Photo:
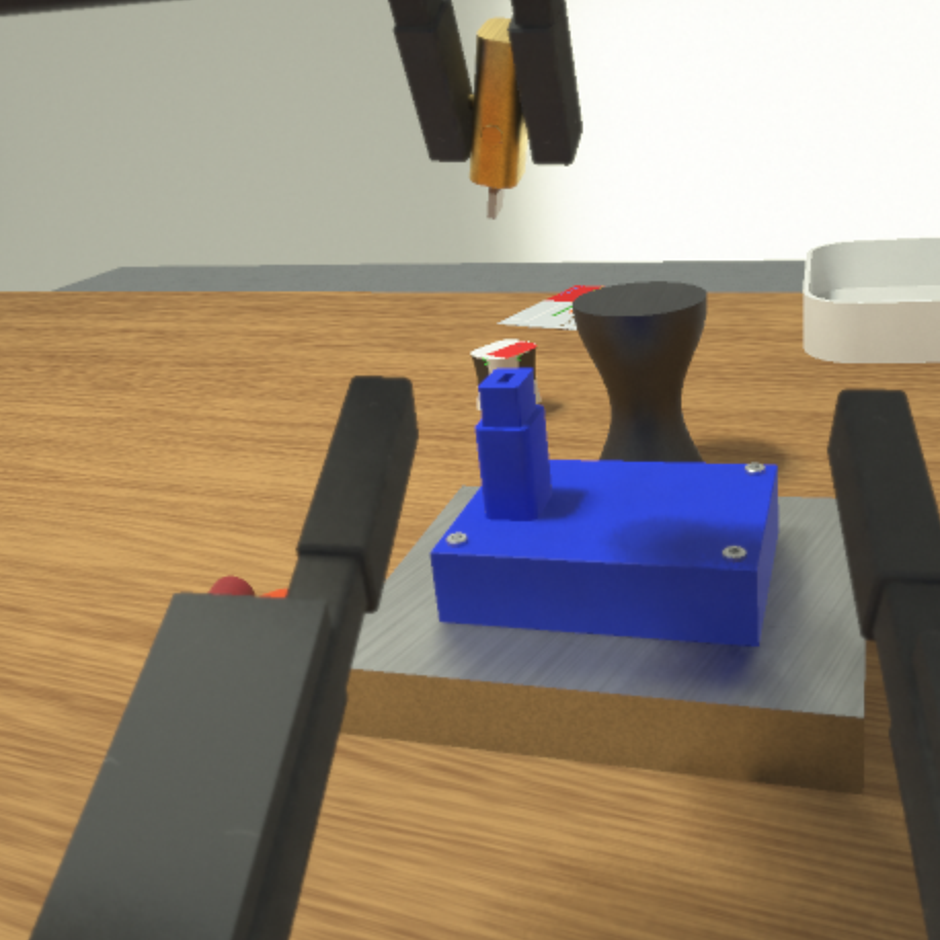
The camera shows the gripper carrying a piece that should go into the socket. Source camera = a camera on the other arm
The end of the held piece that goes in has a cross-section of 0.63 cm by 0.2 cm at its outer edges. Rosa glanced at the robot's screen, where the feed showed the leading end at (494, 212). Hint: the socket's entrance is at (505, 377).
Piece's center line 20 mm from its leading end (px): (500, 130)
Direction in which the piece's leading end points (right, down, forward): [-0.05, 0.77, 0.63]
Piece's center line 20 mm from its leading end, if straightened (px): (485, 122)
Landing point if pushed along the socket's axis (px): (514, 398)
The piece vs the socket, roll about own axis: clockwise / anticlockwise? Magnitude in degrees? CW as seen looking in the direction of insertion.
Hard to tell from this view: probably between 16 degrees clockwise and 19 degrees anticlockwise. A closer look or another angle would help.
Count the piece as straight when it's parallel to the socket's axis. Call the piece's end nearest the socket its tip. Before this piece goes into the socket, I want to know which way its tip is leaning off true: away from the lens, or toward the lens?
Away from the lens
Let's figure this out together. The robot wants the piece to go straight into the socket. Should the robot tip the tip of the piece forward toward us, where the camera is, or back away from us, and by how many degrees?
Forward toward us, 20 degrees.
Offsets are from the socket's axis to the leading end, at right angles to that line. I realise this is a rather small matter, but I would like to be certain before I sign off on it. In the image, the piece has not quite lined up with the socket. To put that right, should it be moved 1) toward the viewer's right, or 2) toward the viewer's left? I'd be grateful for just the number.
2
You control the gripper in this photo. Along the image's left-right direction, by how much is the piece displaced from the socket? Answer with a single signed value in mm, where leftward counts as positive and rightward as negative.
-2 mm
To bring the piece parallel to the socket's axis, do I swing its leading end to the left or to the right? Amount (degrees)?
9 degrees right
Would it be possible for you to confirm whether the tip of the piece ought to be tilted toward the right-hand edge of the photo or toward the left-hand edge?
It ought to be tilted toward the right-hand edge.
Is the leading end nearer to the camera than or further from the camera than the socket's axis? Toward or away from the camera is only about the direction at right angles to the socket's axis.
Nearer
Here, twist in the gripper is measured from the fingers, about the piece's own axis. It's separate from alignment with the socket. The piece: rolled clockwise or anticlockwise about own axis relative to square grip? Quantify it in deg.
Unclear from this view: probably between 20 degrees clockwise and 15 degrees anticlockwise. I'd look again from closer, or from another side.
